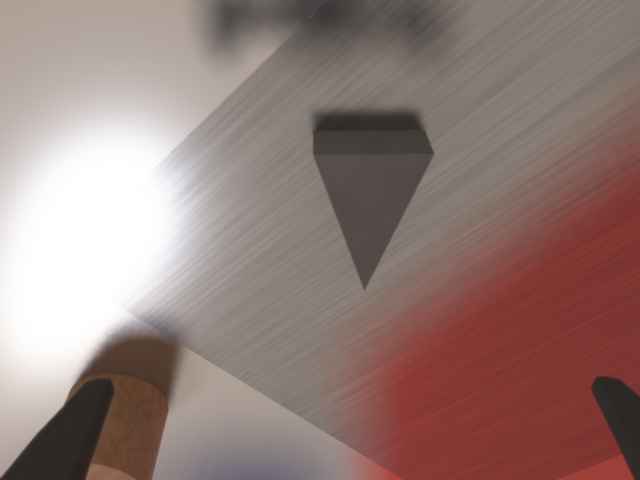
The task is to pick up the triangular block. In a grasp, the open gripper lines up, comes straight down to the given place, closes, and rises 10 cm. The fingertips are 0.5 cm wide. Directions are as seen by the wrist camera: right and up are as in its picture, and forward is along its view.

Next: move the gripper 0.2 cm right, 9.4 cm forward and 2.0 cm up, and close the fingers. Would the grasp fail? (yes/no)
no

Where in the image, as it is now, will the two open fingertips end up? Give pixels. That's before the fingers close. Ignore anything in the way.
[213, 265] and [472, 265]

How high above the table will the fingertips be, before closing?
1.2 cm

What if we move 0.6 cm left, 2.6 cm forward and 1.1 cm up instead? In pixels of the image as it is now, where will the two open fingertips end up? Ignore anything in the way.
[128, 312] and [516, 312]

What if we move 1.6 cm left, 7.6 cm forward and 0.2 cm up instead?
[154, 317] and [437, 317]
